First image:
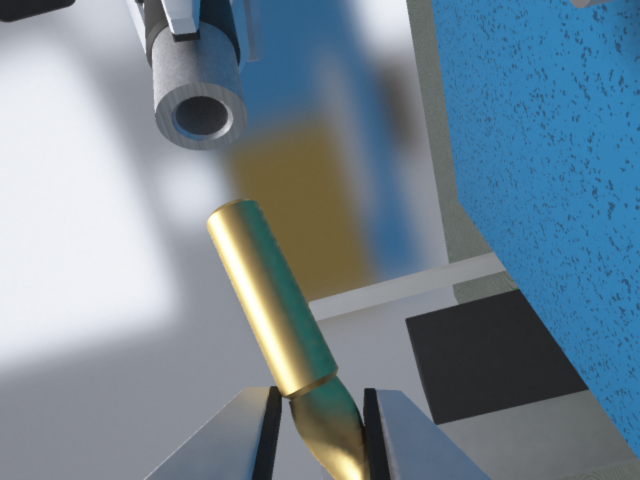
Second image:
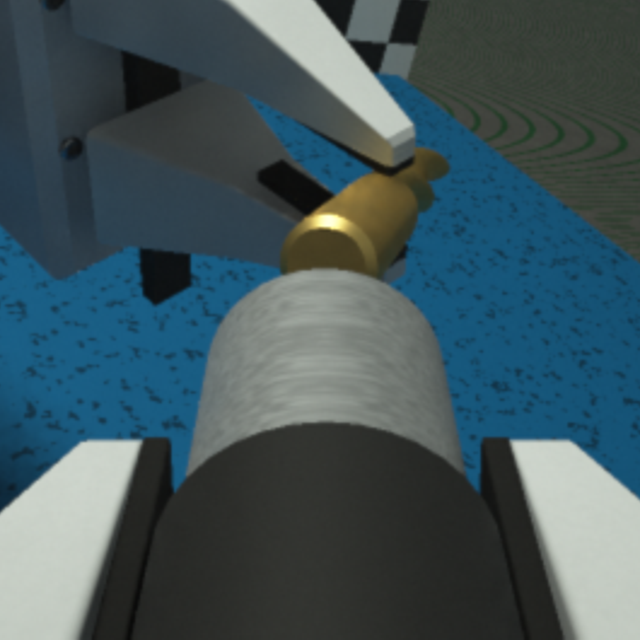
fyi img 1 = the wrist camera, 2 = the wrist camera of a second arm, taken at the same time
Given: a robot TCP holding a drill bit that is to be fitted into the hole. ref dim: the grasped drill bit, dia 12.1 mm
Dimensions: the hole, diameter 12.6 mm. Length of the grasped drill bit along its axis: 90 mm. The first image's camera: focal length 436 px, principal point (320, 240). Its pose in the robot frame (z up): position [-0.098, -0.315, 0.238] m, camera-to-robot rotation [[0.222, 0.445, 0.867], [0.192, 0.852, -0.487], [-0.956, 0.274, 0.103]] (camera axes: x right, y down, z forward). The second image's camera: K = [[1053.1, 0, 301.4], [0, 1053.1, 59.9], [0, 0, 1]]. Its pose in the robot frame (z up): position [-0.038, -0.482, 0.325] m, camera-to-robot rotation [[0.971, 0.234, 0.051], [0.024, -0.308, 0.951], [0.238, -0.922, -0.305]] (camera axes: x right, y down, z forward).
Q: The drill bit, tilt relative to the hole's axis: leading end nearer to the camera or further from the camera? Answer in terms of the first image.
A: nearer
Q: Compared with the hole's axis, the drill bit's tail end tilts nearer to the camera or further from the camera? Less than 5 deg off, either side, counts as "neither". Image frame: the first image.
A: further
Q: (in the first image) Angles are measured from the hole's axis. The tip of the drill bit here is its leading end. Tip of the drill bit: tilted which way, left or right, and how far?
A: 15.3° to the left
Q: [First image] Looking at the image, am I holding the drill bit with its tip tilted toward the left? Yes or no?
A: Yes
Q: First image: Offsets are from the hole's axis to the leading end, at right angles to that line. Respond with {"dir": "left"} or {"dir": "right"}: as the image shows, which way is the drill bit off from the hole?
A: {"dir": "right"}
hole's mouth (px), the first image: (202, 119)
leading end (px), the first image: (231, 210)
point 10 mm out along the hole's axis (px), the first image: (206, 149)
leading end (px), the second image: (325, 267)
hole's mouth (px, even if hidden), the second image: (325, 376)
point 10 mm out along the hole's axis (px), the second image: (324, 320)
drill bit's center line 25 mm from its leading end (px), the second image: (363, 228)
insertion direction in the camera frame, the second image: [-0.02, 0.28, -0.96]
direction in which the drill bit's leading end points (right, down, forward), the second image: [-0.24, 0.03, -0.97]
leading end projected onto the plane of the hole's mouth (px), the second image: (327, 408)
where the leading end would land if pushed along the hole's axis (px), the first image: (217, 118)
